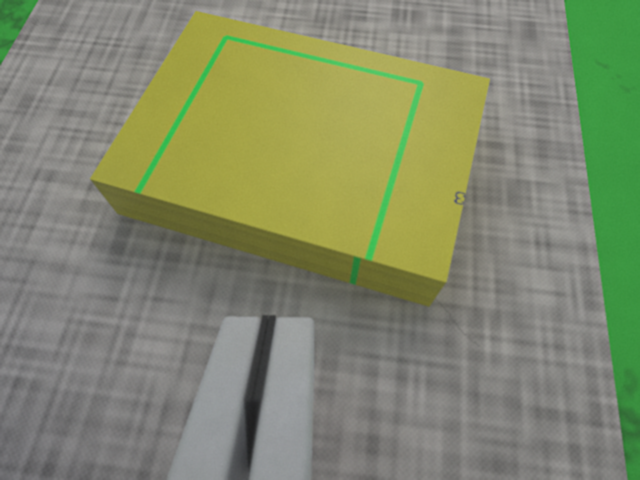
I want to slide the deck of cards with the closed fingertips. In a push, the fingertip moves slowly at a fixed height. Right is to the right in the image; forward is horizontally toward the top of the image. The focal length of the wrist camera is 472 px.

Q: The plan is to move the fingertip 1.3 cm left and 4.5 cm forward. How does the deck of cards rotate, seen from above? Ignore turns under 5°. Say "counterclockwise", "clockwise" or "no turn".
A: clockwise
